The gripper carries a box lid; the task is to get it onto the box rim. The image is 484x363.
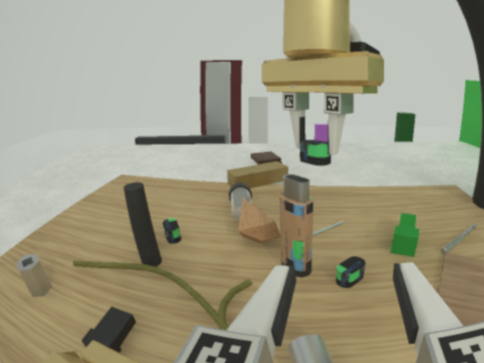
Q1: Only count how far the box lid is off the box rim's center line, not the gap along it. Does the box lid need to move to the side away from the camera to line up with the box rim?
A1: No
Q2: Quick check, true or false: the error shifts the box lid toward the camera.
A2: False
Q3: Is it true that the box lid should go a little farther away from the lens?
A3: No
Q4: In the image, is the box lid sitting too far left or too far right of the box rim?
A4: Right
